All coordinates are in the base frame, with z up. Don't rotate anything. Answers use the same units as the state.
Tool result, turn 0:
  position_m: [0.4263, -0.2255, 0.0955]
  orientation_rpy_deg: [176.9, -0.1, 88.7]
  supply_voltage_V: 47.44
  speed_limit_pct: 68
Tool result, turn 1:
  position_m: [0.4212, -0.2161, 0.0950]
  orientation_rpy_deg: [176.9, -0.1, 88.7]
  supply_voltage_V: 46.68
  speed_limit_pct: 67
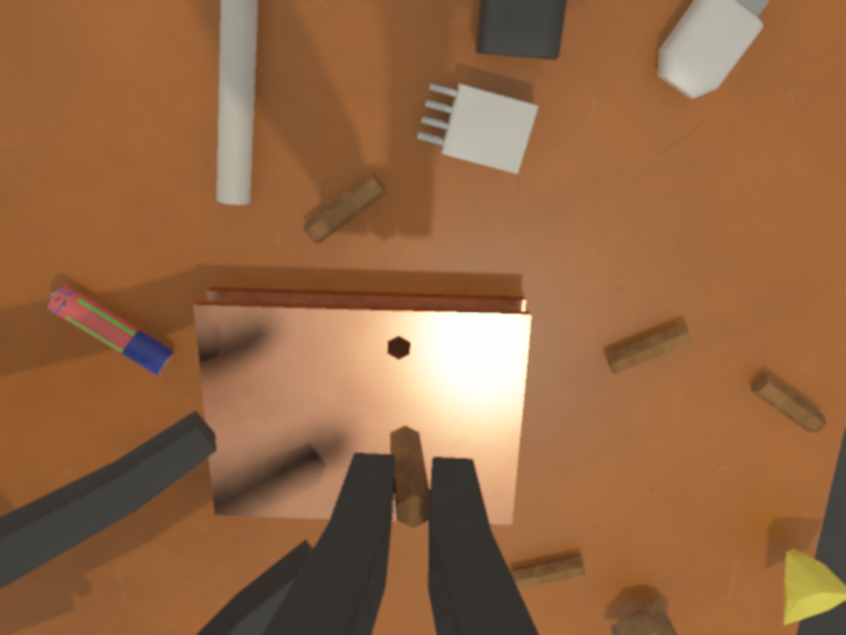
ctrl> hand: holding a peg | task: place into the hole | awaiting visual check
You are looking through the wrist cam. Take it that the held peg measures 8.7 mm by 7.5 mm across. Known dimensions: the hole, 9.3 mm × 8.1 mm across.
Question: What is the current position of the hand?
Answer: [0.4212, -0.2161, 0.0950]
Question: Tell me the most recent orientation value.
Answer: [176.9, -0.1, 88.7]
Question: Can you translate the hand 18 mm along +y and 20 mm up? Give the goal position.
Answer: [0.4212, -0.1981, 0.1150]
